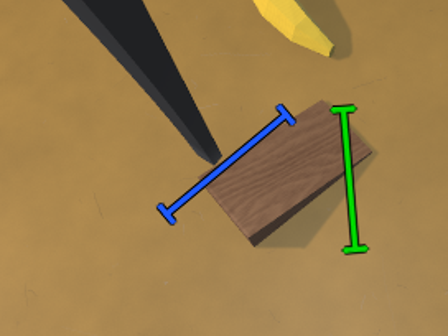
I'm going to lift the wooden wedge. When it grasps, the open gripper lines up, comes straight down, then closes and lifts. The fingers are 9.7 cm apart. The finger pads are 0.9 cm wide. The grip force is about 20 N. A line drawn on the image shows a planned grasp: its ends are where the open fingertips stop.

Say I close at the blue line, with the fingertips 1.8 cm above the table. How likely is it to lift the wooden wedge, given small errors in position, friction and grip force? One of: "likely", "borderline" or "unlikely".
unlikely
